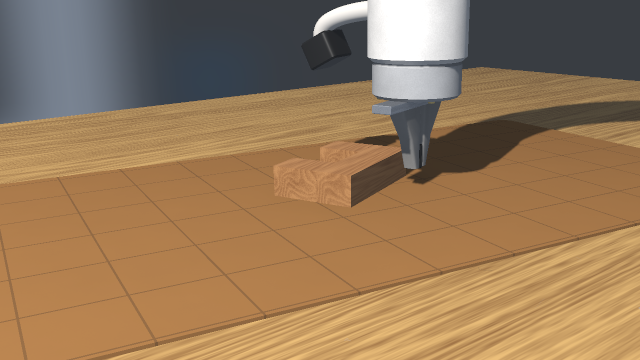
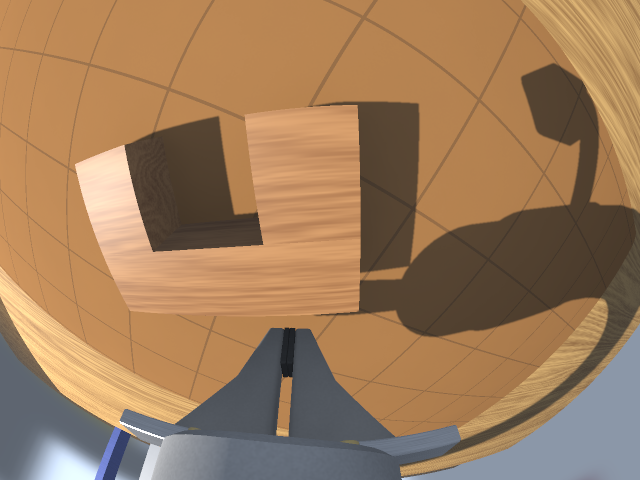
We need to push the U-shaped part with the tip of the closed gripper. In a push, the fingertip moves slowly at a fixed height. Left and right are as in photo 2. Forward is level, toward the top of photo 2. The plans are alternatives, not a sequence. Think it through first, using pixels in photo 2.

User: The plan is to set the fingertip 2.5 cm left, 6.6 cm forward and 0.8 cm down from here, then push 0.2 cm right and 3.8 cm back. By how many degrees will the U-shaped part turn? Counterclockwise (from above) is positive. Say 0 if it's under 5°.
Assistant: Center of mass: [214, 233]
Path: [206, 166] to [228, 265]
The line of the push goes through the center of mass.
That leaves almost no lever to turn it.
Answer: 0

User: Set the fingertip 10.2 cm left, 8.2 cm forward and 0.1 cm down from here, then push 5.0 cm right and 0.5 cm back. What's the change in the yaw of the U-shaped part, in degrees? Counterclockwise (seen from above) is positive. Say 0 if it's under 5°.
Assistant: Center of mass: [214, 233]
Path: [53, 158] to [128, 147]
Looking along the push, its line passes 3.1 cm left of the center of mass.
Pushing on the left turns it clockwise.
Answer: -15

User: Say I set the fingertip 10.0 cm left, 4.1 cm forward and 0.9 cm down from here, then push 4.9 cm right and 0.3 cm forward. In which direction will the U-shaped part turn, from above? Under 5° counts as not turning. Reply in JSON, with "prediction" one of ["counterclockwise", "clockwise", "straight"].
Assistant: Center of mass: [214, 233]
Path: [86, 237] to [158, 229]
Looking along the push, its line passes 0.1 cm left of the center of mass.
That leaves almost no lever to turn it.
Answer: {"prediction": "straight"}

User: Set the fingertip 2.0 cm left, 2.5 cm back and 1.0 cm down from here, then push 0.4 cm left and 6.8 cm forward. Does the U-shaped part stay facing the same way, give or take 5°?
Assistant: Center of mass: [214, 233]
Path: [257, 352] to [220, 229]
The line of the push goes through the center of mass.
That leaves almost no lever to turn it.
Answer: Yes

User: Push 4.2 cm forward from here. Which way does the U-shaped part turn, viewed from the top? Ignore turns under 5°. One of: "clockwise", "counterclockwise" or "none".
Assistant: Center of mass: [214, 233]
Path: [290, 335] to [283, 243]
Looking along the push, its line passes 2.4 cm right of the center of mass.
Pushing on the right turns it counterclockwise.
Answer: counterclockwise

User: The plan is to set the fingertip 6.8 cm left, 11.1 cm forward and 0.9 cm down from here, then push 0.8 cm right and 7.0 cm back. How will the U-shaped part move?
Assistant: Center of mass: [214, 233]
Path: [106, 70] to [144, 237]
Looking along the push, its line passes 3.6 cm right of the center of mass.
Pushing on the right turns it counterclockwise.
Answer: It slides, and turns counterclockwise by about 30° (seen from above).

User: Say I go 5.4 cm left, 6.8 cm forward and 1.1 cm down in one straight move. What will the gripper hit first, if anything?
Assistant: Path of the gripper's tip: [290, 335] to [145, 167]
Height above the table: 1.5 cm to 0.4 cm
After 1.6 cm, a finger hits the U-shaped part at [231, 315].
Answer: The U-shaped part

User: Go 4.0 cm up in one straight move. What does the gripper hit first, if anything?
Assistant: Path of the gripper's tip: [290, 335] to [282, 427]
Height above the table: 1.5 cm to 5.6 cm
Nothing is in the way.
Answer: Nothing
